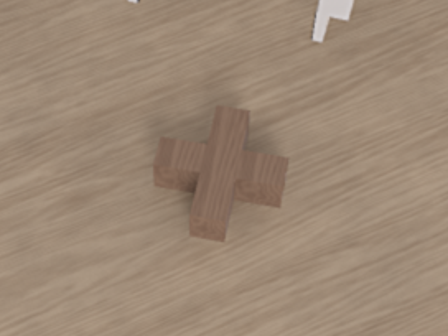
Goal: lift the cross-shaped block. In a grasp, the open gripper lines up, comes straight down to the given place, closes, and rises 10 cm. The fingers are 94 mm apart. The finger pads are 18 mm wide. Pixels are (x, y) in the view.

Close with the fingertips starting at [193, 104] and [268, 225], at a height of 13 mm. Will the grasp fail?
No.
